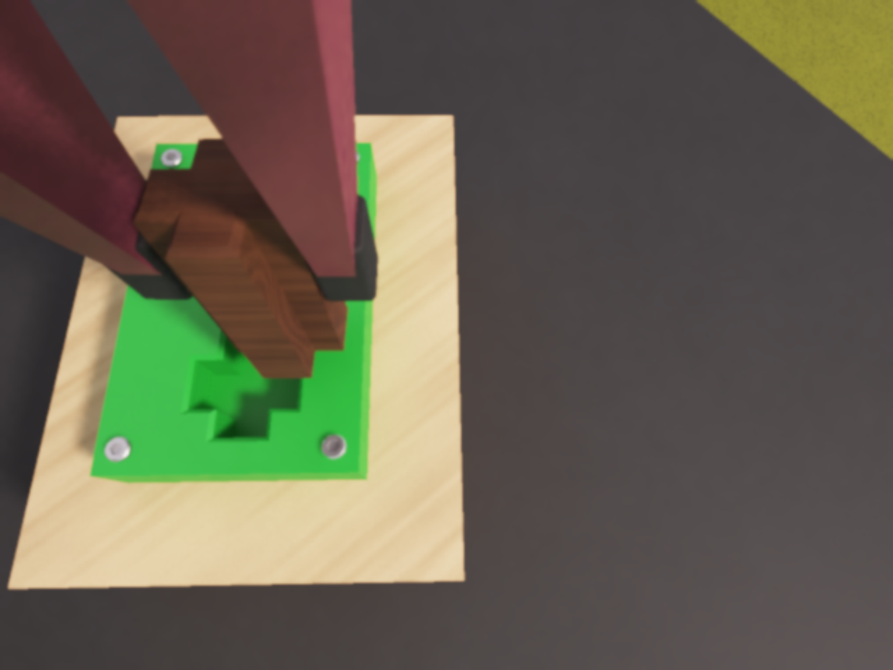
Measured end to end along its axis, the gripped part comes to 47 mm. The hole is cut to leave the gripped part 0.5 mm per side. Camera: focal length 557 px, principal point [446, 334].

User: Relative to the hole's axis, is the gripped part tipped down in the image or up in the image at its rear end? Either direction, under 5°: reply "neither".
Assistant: Up
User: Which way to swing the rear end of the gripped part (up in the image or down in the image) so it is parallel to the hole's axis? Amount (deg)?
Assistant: Down, 7°
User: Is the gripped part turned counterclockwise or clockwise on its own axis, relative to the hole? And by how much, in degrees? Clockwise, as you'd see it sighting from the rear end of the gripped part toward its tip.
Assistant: Clockwise, 1°
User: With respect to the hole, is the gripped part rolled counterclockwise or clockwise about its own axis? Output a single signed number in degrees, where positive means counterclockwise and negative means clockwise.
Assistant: -1
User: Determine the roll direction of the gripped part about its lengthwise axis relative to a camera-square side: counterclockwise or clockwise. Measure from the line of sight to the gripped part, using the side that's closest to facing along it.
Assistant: Clockwise
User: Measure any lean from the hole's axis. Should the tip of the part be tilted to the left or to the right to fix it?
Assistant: The tip should be tilted to the left.
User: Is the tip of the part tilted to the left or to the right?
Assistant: The tip is tilted to the right.
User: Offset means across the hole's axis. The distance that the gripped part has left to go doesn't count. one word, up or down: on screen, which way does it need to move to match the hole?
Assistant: down
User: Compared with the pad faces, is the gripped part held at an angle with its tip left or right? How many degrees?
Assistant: Right, 2°
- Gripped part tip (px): [295, 332]
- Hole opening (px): [244, 382]
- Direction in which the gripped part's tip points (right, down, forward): [0.02, 0.45, 0.89]
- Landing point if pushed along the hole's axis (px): [299, 337]
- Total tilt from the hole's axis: 7°
